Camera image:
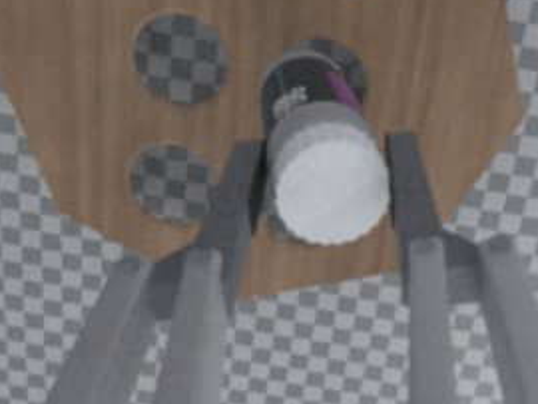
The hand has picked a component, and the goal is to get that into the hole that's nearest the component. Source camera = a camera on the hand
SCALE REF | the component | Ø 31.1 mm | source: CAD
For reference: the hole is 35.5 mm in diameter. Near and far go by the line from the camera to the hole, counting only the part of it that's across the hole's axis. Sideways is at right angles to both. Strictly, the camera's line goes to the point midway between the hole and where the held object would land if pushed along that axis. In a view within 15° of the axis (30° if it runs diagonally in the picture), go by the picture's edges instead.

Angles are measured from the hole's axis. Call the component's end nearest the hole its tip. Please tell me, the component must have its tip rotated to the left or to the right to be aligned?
To the right.
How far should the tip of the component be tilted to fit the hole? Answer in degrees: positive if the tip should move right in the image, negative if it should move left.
+13.2°
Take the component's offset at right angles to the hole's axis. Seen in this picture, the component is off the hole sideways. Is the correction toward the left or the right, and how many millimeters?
Toward the right, 5 mm
